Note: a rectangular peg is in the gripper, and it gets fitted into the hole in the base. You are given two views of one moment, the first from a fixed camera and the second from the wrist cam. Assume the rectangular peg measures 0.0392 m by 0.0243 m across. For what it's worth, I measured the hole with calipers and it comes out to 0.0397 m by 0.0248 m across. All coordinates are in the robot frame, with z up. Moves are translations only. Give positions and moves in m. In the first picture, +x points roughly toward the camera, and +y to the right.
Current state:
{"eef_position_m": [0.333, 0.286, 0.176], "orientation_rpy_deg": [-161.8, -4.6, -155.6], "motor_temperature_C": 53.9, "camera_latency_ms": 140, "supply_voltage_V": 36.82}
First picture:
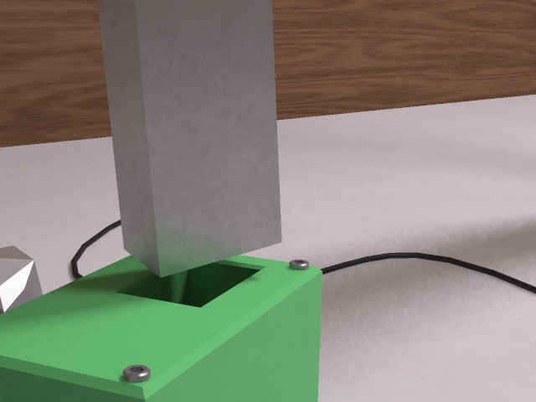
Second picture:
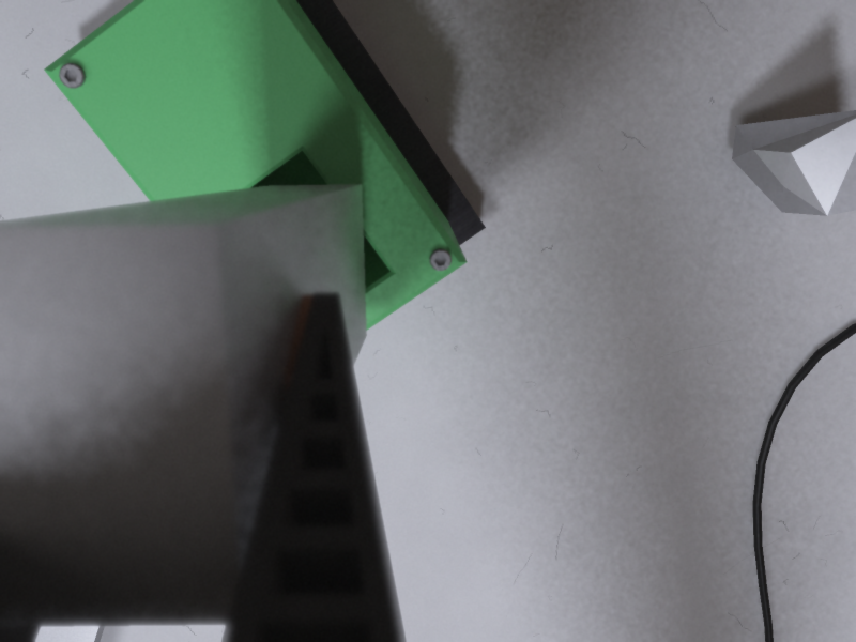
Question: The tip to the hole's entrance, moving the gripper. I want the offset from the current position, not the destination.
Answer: [0.004, -0.003, -0.009]
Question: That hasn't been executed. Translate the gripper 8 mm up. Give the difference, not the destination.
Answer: [0.000, 0.000, 0.008]
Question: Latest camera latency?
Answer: 140 ms
